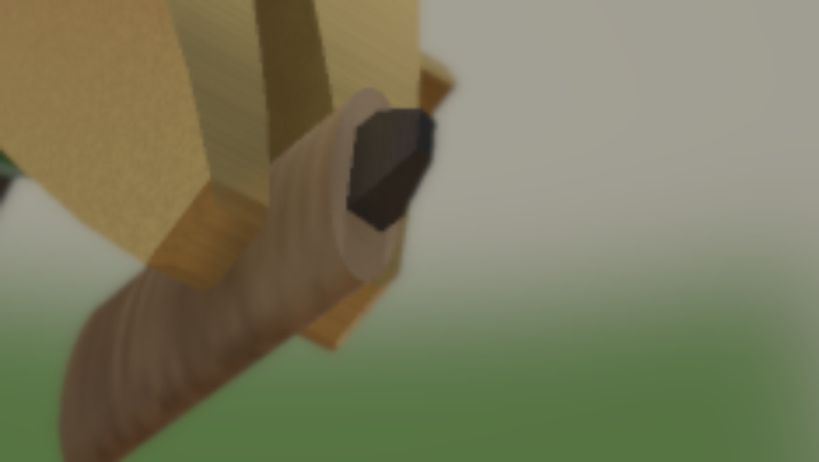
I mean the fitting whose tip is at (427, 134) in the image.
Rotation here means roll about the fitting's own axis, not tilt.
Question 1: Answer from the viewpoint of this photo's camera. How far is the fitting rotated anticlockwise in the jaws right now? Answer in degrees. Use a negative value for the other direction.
-9
